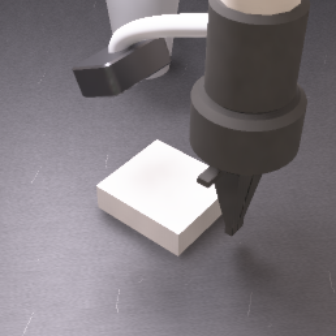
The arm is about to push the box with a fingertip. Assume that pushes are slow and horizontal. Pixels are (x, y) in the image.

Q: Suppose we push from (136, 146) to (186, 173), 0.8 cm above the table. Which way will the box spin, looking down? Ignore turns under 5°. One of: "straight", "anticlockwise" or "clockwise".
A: clockwise
